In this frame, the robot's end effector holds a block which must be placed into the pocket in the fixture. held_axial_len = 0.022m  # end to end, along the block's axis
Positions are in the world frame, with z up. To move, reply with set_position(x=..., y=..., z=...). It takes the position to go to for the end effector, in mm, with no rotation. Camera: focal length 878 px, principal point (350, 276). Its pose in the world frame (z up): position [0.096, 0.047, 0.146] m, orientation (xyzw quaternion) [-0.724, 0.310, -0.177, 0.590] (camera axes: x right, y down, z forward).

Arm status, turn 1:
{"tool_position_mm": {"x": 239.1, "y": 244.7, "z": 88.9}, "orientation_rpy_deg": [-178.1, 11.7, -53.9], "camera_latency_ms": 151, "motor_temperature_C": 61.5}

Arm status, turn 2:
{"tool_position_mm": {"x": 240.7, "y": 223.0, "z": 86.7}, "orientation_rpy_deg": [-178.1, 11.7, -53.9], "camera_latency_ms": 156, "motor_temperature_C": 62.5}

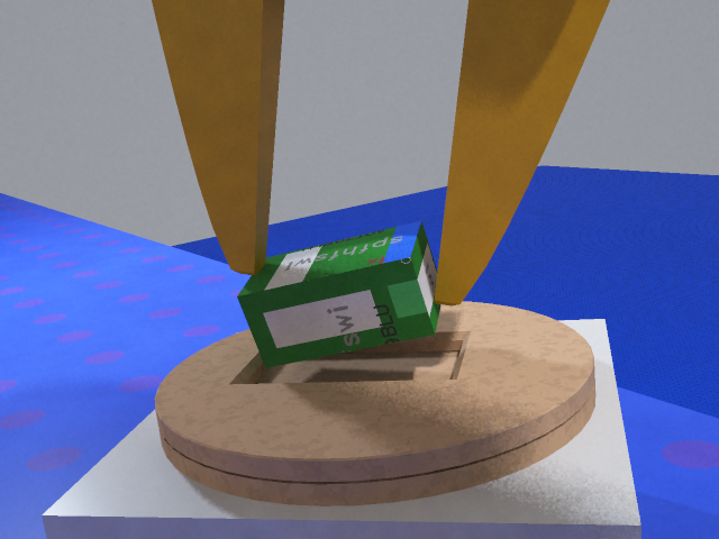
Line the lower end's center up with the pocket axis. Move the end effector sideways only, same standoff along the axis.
set_position(x=237.1, y=220.5, z=86.7)
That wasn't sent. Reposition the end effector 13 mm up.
set_position(x=240.7, y=223.0, z=99.7)
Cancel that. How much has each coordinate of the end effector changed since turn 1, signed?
{"x": 1.6, "y": -21.7, "z": -2.2}
